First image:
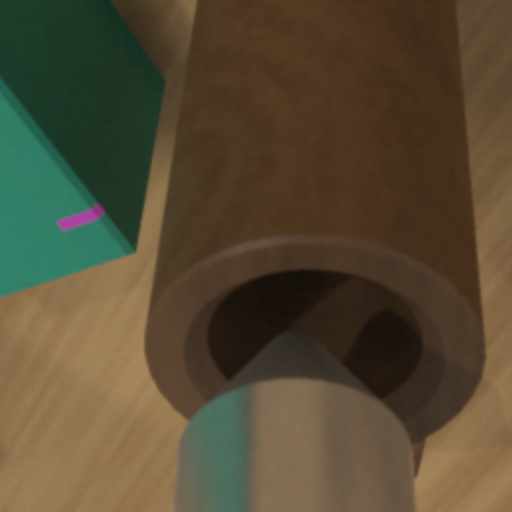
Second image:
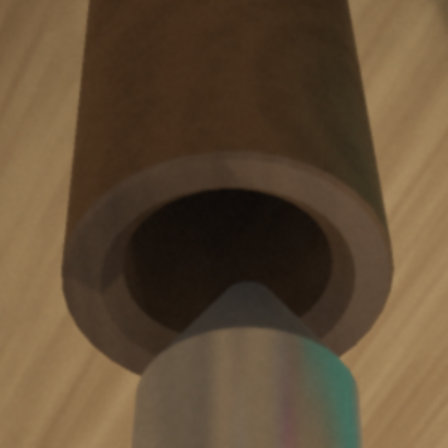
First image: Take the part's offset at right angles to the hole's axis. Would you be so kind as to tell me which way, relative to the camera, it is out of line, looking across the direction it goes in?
Toward the camera
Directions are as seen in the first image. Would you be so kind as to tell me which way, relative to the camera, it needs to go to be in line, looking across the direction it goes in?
Away from the camera
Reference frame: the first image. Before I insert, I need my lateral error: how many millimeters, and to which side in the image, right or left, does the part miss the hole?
2 mm, left
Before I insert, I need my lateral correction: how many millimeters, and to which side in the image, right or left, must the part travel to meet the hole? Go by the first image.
2 mm, right
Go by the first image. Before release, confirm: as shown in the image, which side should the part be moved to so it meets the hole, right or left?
Right
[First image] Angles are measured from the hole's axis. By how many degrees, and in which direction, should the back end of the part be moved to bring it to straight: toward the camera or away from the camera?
2°, away from the camera
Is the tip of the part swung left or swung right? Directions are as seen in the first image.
It's swung left.
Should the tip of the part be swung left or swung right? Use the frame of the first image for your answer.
It should be swung right.
